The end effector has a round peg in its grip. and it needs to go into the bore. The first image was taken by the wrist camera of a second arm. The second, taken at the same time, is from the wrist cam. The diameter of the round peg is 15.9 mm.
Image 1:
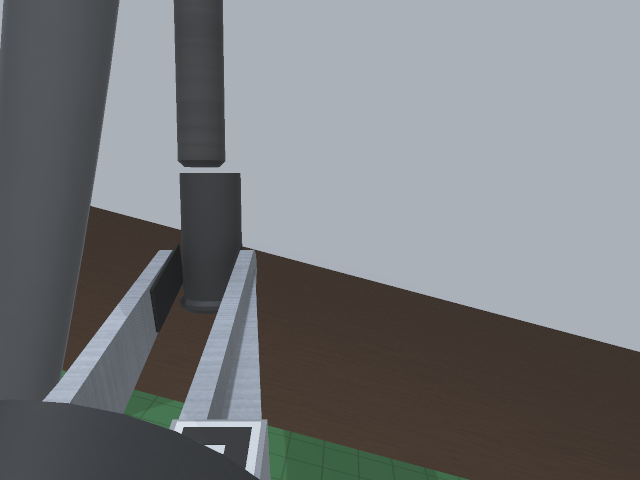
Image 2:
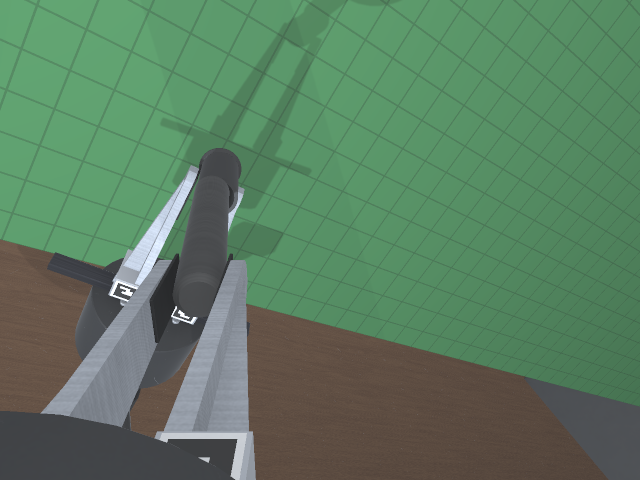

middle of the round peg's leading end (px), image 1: (201, 166)
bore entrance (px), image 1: (210, 173)
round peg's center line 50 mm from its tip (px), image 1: (198, 14)
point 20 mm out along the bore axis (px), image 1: (208, 112)
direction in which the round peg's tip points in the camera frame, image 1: [0.00, 0.99, 0.10]
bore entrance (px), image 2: (216, 197)
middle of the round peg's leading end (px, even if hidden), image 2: (212, 190)
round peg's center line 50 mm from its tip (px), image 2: (207, 233)
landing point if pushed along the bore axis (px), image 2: (212, 188)
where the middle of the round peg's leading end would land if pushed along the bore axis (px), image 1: (202, 173)

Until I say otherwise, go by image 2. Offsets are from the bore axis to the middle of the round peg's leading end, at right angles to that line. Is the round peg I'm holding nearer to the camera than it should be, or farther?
It's nearer than it should be.

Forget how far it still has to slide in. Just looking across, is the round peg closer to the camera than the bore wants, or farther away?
closer

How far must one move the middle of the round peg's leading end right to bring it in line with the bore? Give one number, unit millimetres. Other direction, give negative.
2.5

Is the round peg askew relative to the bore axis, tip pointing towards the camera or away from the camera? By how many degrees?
away, 1°

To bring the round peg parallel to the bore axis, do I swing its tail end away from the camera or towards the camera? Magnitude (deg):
away, 1°

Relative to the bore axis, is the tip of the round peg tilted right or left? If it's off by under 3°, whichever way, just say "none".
none
